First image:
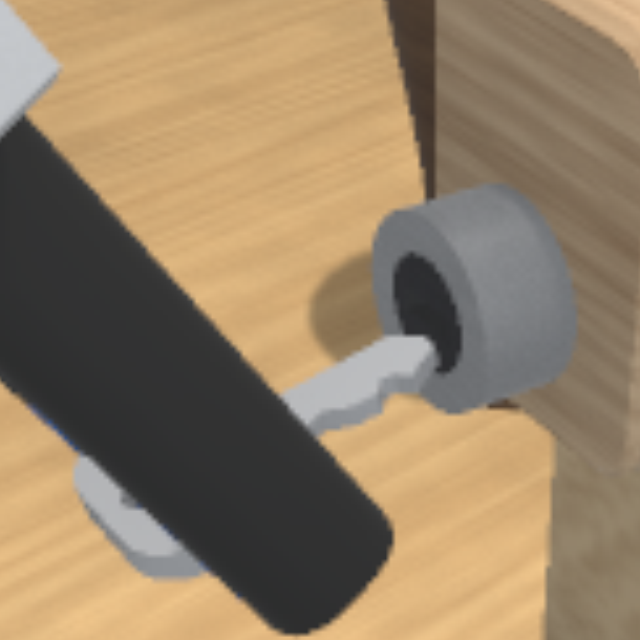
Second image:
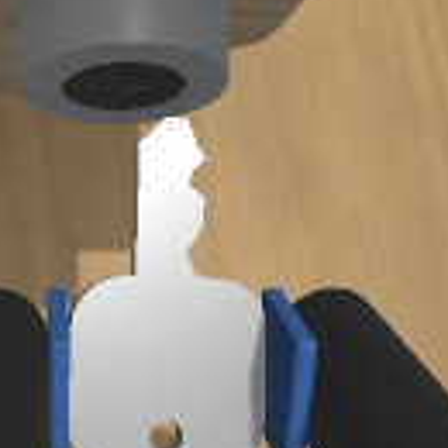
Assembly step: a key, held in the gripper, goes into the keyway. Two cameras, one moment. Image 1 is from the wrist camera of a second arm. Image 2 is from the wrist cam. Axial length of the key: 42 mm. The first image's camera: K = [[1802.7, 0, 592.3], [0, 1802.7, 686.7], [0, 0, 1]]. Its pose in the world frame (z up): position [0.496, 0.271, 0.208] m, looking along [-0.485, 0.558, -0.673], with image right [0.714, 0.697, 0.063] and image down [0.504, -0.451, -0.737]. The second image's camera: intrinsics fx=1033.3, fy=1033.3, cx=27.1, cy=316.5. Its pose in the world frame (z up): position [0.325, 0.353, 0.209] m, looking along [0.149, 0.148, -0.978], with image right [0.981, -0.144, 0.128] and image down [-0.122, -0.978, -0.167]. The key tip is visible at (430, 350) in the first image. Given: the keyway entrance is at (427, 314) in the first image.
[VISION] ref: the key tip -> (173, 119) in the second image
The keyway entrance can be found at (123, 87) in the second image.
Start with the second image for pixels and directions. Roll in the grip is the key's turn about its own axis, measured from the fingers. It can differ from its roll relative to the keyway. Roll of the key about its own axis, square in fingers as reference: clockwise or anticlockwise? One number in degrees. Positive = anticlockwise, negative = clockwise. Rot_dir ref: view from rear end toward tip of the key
-6

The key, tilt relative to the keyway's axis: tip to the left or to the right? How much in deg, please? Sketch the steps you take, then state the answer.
Tip at (173, 119)
30 mm back along its center line: (164, 371)
If it were straight, that would be at (180, 371)
The difference has a component of 14.2 px to the left
At about 8.65 px/mm, that's 14.2 / 8.65 = 1.6 mm
Its rear end leans asin(1.6 / 30) = 3° that way, so its tip points to the right
Answer: right, 3°

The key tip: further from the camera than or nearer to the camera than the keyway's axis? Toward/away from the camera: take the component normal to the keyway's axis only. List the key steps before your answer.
The second image: tip at (173, 119), keyway at (123, 87)
The first image: tip at (430, 350), keyway at (427, 314)
Let g be the gap along the axis, d the offset away from the second image's camera, and s the offset to the right in the second image
s ≈ 5.8 mm
In the second image it looks 4.0 mm out along the axis: 0.93 g + 0.38 d - 0.01 s = 4.0
In the first image it looks 4.0 mm across the axis (down is positive): 0.93 d + 0.36 s = 4.0
Solving: g = 3.5 mm, d = 2.1 mm
Answer: further

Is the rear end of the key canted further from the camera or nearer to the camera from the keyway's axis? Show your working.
If it were straight, the key would be seen about 70° from end-on
It's seen about 81° from end-on
Its rear end leans 81 - 70 = 11° further from the camera, so its tip points nearer to the camera
Answer: further

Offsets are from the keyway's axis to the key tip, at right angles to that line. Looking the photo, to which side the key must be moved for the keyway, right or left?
Left
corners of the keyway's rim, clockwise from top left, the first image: (406, 286), (448, 319), (447, 342), (406, 308)
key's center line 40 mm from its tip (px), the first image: (124, 518)
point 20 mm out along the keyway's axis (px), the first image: (277, 362)
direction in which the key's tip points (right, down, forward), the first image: [0.79, -0.51, 0.33]
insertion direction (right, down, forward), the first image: [0.79, -0.37, 0.48]
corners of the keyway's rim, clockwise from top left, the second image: (89, 80), (162, 84), (156, 93), (84, 90)
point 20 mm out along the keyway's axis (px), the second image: (126, 252)
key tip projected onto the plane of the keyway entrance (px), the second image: (173, 91)
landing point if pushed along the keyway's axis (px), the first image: (456, 341)

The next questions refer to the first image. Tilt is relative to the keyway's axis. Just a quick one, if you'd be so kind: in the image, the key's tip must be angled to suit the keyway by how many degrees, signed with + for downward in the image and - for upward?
+9°

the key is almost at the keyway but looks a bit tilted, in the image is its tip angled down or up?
its tip is angled up.

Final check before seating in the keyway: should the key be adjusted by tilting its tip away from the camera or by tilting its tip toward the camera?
It should be adjusted by tilting its tip 7° away from the camera.

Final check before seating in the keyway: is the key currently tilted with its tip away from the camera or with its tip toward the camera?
It is tilted with its tip 7° toward the camera.
